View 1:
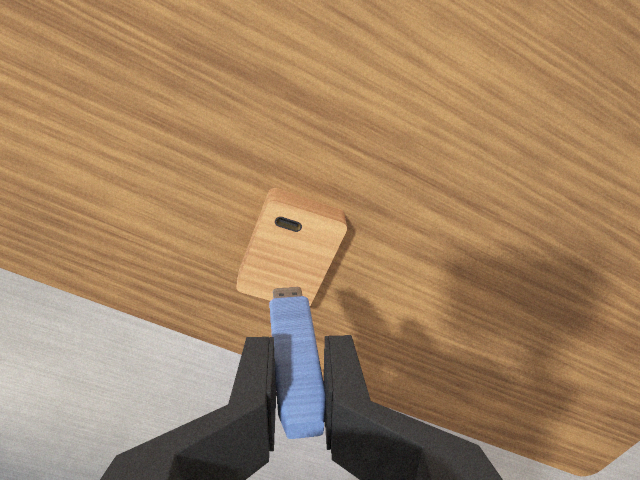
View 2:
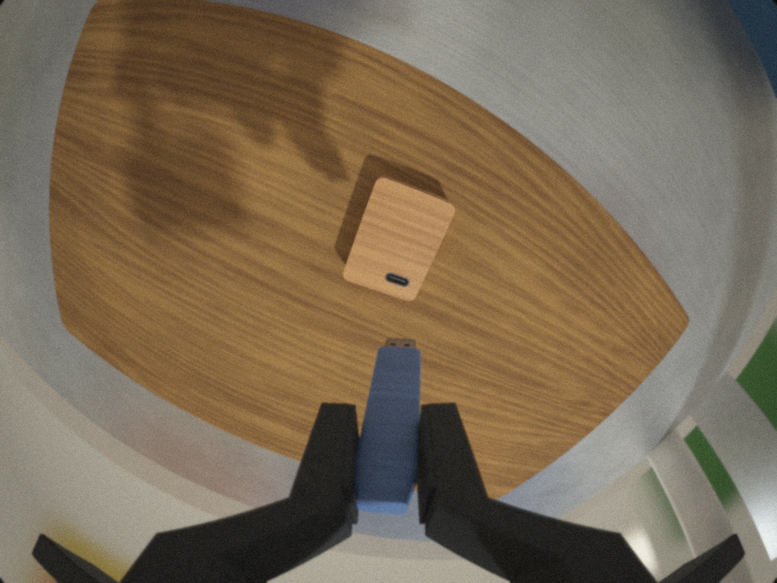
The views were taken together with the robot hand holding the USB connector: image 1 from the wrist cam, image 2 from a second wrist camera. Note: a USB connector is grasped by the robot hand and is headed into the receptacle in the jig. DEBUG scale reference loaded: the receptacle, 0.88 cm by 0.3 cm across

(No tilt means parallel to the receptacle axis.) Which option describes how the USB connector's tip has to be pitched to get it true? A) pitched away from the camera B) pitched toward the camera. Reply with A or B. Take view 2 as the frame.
B
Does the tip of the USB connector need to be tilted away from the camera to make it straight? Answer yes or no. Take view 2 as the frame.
no
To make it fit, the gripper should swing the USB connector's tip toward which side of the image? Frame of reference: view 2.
Left
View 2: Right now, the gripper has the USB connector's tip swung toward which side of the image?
Right
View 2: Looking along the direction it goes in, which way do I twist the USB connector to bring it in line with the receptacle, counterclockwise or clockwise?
Twist it 21° clockwise.
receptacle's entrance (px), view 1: [288, 224]
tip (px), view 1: [287, 290]
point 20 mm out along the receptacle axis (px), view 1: [287, 255]
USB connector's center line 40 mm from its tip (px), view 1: [301, 403]
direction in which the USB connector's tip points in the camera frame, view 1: [-0.14, -0.55, 0.83]
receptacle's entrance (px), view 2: [397, 279]
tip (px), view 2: [400, 341]
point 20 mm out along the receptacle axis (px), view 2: [399, 306]
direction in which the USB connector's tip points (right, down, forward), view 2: [0.09, -0.43, 0.90]
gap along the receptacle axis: 38.4 mm
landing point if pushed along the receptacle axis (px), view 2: [397, 280]
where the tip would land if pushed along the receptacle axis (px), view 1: [288, 224]
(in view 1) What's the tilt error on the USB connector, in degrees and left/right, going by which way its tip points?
5° left
